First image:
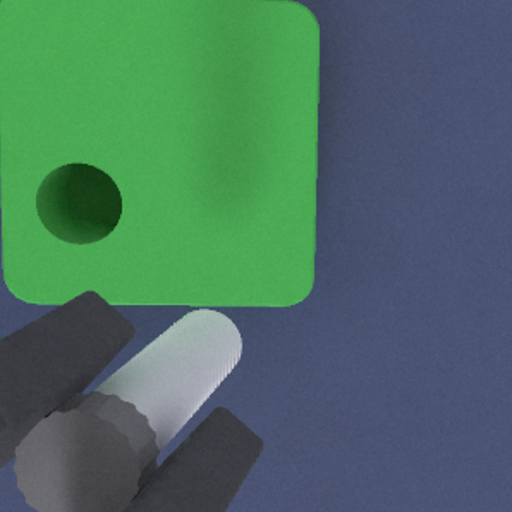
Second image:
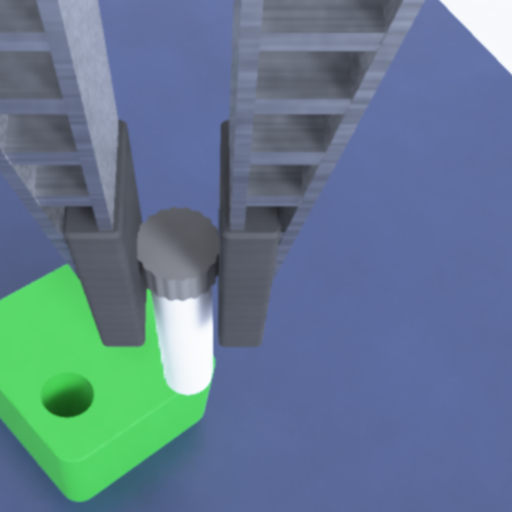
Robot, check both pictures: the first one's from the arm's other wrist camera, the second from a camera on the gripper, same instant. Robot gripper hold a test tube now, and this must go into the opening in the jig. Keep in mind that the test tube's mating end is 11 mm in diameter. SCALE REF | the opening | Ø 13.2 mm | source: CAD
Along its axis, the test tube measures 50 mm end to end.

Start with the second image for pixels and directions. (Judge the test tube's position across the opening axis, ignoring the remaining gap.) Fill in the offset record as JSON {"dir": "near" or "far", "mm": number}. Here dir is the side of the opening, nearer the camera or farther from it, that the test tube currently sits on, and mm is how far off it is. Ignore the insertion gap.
{"dir": "near", "mm": 1.7}
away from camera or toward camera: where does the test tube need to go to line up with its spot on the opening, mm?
away from camera, 1.7 mm
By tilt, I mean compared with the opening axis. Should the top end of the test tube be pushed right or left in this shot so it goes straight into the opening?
Right.
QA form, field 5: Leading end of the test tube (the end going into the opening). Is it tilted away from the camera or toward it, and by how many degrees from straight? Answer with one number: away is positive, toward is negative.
8.2°
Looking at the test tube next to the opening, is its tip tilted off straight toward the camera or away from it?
Its tip is tilted off away from the camera.
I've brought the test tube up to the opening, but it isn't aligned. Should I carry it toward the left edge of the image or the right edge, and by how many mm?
The left edge, 28.7 mm
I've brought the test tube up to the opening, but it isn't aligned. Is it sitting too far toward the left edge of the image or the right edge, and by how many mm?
The right edge, 28.7 mm
